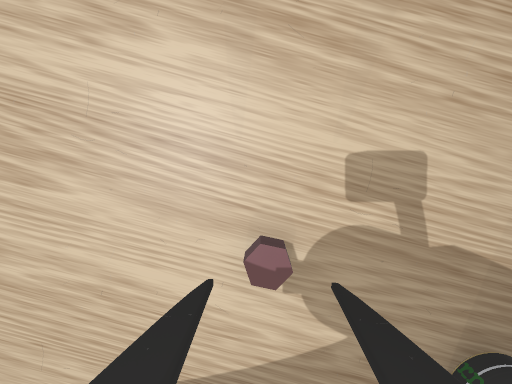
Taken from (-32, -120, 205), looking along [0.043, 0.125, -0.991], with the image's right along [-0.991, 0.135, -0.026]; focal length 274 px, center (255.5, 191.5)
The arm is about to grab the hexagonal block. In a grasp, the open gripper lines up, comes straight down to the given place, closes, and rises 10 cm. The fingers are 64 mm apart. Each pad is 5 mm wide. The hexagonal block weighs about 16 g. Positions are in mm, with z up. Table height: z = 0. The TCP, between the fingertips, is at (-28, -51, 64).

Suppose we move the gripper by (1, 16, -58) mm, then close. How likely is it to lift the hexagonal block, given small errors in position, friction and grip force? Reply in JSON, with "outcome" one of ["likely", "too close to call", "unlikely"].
{"outcome": "too close to call"}
